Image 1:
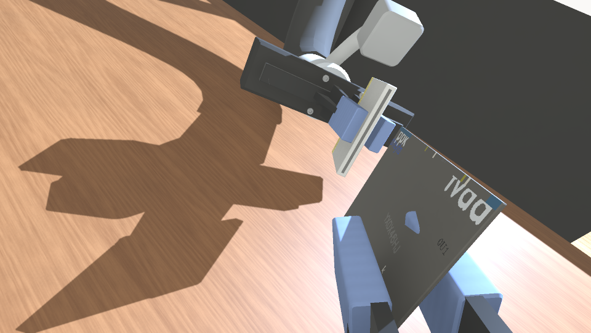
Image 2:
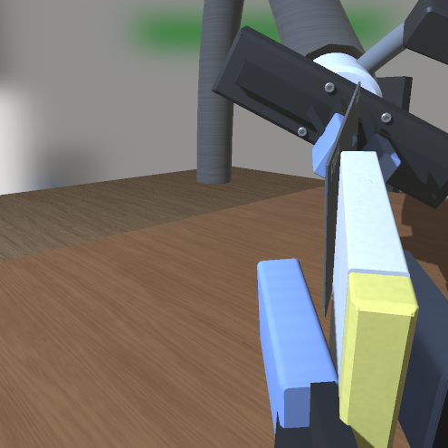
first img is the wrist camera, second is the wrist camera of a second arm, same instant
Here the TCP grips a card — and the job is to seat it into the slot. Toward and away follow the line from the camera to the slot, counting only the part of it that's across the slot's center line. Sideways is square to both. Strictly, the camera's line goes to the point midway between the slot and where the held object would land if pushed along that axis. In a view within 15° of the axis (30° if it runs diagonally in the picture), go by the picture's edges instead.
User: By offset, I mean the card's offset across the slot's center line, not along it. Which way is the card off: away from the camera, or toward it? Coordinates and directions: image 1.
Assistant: away
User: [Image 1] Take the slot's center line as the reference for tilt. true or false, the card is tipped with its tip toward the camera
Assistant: false
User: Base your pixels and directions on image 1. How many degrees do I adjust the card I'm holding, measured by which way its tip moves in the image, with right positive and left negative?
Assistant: -3°
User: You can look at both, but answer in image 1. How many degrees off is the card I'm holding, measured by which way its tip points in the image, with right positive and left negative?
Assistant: 3°
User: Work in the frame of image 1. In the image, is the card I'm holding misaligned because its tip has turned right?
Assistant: Yes
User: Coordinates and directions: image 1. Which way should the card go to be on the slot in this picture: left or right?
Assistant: right
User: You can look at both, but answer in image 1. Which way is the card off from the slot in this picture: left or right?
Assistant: left
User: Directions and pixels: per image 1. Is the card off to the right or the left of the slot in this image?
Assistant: The left
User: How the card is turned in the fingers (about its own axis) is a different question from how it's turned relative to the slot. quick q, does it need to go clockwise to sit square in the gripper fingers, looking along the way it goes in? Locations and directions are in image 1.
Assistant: no
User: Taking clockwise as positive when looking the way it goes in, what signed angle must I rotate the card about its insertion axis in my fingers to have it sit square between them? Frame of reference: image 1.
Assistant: -32°
